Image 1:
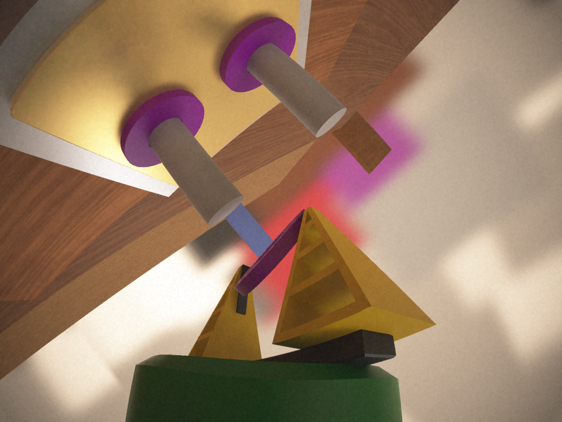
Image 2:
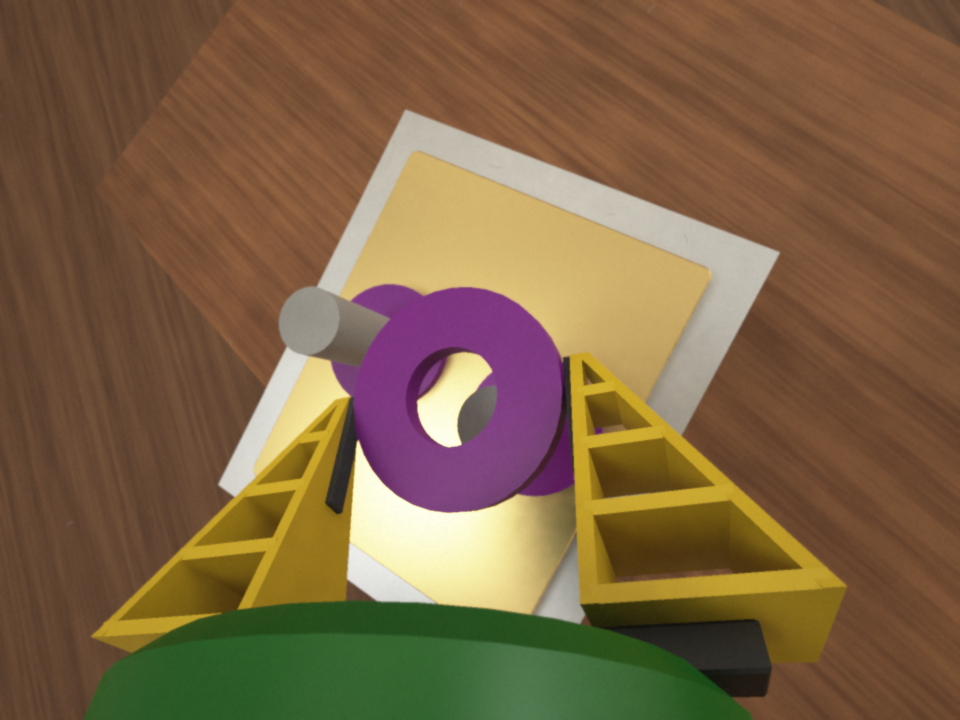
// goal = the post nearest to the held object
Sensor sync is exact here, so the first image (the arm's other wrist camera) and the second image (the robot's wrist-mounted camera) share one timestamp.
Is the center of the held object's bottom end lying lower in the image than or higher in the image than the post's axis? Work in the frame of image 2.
Higher
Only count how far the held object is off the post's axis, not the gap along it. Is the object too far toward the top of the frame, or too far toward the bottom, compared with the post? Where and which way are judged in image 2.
Too far toward the top
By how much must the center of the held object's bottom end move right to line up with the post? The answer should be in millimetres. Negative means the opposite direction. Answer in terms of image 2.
1.0
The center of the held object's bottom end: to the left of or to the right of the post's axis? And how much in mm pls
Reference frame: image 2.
1.0 mm left
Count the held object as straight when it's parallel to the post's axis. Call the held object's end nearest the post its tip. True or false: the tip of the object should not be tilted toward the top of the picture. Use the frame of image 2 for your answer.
False
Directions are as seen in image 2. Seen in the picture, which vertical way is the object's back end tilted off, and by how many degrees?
Up, 5°
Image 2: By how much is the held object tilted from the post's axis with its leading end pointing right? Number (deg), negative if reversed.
6
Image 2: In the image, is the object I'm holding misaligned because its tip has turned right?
Yes
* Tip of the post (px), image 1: (226, 211)
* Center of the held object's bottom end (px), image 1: (268, 248)
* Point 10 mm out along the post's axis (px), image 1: (240, 228)
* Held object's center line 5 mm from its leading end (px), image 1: (277, 255)
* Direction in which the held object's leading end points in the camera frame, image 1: [-0.75, -0.66, 0.04]
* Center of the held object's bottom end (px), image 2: (460, 399)
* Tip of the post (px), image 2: (493, 424)
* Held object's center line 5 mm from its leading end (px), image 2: (450, 396)
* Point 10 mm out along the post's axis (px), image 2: (483, 424)
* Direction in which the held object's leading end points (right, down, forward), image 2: [0.39, 0.19, 0.90]
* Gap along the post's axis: 23.9 mm
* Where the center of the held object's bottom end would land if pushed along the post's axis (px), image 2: (489, 404)
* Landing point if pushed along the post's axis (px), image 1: (233, 206)
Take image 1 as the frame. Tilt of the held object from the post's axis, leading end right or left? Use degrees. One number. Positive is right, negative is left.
-8
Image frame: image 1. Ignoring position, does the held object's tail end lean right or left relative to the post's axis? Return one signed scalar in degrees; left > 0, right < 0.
-8
